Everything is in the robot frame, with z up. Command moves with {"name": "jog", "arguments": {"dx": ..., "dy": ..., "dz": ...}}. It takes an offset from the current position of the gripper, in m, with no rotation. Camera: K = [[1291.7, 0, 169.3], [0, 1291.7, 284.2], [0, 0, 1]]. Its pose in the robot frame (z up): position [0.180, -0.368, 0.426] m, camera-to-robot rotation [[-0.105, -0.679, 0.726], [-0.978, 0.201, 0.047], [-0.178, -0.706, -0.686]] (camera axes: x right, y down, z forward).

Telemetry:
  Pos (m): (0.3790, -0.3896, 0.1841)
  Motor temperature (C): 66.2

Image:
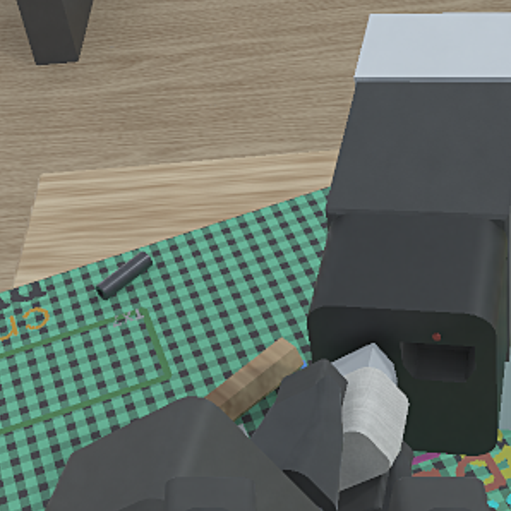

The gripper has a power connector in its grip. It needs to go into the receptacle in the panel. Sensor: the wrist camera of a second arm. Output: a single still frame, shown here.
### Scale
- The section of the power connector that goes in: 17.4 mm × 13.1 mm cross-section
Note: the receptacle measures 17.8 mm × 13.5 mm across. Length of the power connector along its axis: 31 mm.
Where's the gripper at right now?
(0.3790, -0.3896, 0.1841)
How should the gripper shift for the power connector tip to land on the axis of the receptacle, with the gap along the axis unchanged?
{"name": "jog", "arguments": {"dx": -0.0065, "dy": -0.0171, "dz": 0.0013}}
